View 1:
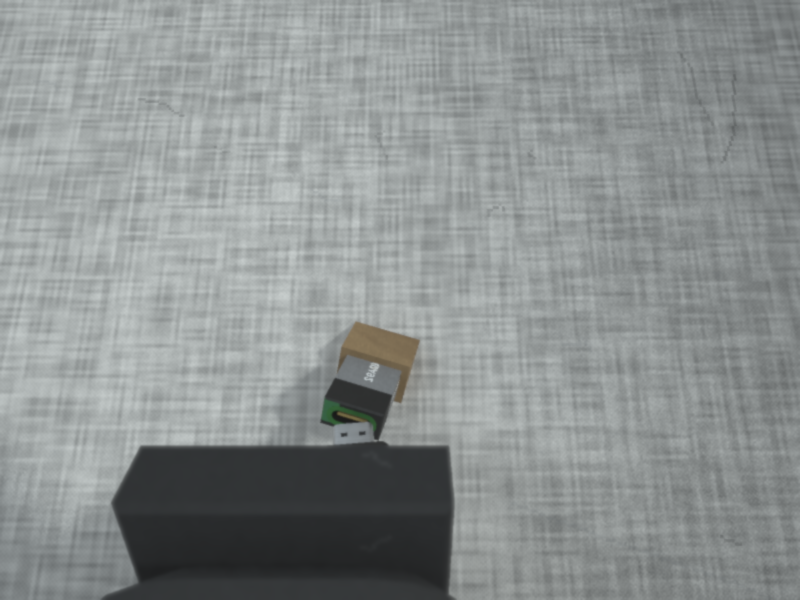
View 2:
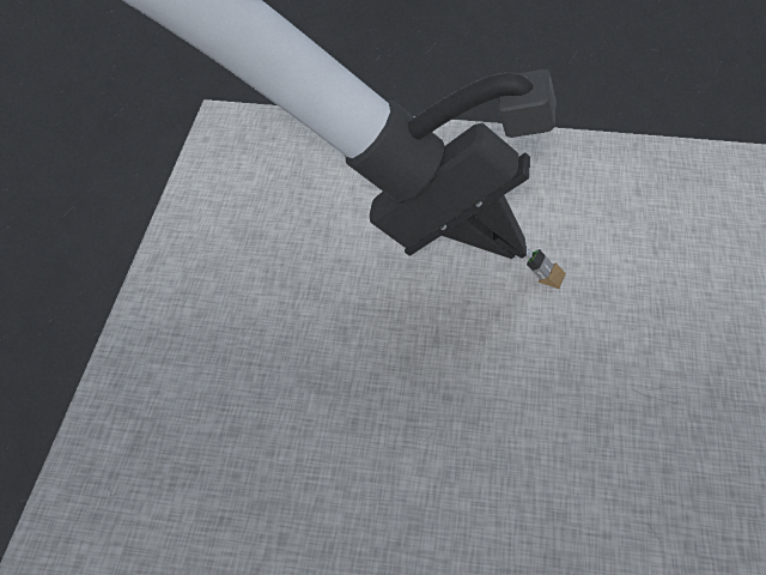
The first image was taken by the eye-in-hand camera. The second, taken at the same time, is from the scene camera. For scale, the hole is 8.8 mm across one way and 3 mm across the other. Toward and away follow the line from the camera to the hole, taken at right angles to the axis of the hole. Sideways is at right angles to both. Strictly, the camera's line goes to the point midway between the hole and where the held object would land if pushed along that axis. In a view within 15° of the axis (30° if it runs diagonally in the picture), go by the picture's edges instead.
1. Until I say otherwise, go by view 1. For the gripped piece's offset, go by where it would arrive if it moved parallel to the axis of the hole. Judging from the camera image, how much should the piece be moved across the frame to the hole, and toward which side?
1 mm toward the left
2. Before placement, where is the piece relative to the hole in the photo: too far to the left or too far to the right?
It's too far to the right.
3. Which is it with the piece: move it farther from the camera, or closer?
Move it farther from the camera, 1 mm.
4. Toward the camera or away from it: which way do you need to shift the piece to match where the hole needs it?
Away
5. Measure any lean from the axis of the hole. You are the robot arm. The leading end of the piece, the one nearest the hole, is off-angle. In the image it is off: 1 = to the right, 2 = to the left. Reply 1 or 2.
2
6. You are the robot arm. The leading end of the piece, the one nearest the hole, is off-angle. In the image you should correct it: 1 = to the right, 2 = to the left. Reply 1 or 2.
1
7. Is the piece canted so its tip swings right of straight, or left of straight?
Left
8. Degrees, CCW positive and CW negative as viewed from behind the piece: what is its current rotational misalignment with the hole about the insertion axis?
11°
